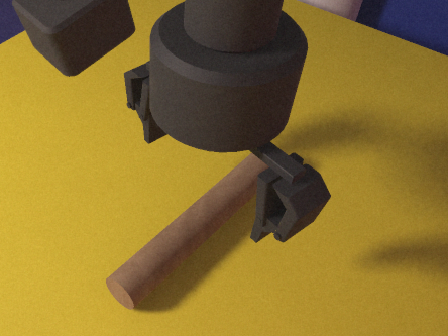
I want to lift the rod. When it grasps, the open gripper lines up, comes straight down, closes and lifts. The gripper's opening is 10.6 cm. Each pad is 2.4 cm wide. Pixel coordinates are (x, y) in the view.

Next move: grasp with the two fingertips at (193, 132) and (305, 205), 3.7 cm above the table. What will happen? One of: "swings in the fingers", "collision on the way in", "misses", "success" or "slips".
misses
